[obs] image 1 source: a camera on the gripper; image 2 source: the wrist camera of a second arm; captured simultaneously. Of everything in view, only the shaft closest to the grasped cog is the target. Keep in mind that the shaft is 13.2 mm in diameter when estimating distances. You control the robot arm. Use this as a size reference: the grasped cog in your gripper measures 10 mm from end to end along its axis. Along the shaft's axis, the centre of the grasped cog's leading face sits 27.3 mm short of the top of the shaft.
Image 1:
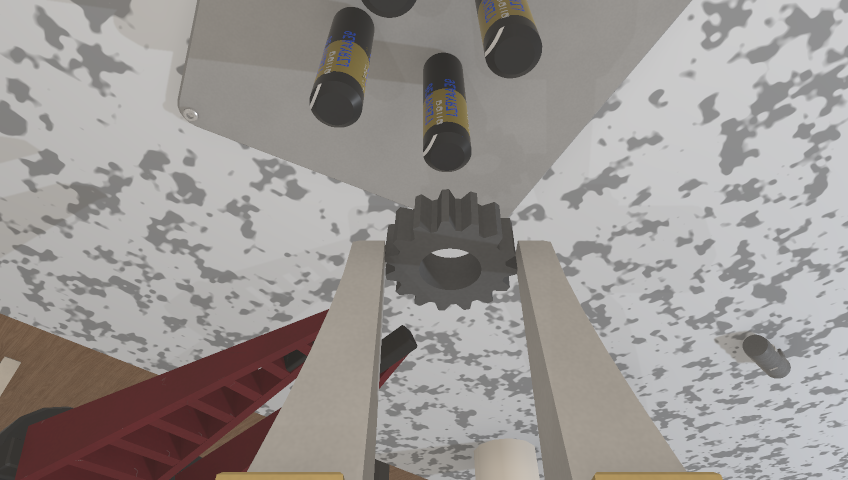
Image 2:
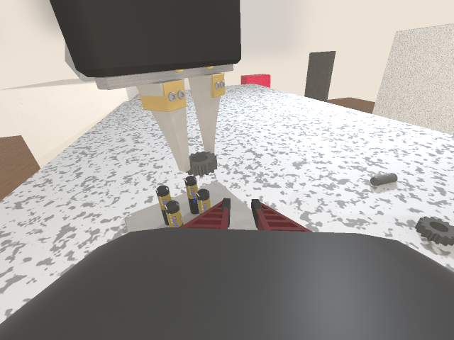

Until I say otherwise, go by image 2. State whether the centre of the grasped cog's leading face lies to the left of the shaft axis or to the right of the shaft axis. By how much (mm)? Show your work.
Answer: Leading end at (201, 168), shaft at (202, 191)
Gap along the axis ≈ 27.3 mm
Pushed straight on, it lands at (205, 192)
Its miss has a component of 2.4 px right
Scale that way ≈ 1.02 px/mm
Offset = 2.4 / 1.02 = 2.4 mm
Answer: Right, 2.4 mm

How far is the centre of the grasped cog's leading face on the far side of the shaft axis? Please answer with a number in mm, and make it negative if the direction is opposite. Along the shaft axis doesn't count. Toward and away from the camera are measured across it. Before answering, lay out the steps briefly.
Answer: Image 2: leading end at (201, 168), shaft at (202, 191)
Image 1: leading end at (450, 237), shaft at (447, 157)
Let g be the gap along the axis, d the offset away from image 2's camera, and s the offset to the right in image 2
s ≈ 2.4 mm
In image 2 it looks 21.1 mm out along the axis: 0.82 g + 0.57 d = 21.1
In image 1 it looks 18.7 mm out along the axis: 0.59 g - 0.49 d + 0.64 s = 18.7
Solving: g = 27.3 mm, d = -2.2 mm
Answer: -2.2

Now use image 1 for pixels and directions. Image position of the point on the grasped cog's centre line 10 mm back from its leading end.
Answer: (450, 269)

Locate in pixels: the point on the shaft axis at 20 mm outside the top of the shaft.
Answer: (450, 206)

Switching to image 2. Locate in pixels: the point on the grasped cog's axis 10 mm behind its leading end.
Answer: (200, 158)

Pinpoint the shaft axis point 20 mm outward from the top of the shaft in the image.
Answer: (199, 174)

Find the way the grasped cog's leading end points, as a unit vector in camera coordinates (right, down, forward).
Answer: [0.07, 0.86, 0.51]

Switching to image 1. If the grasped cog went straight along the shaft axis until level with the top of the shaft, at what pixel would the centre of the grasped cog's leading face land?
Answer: (446, 167)
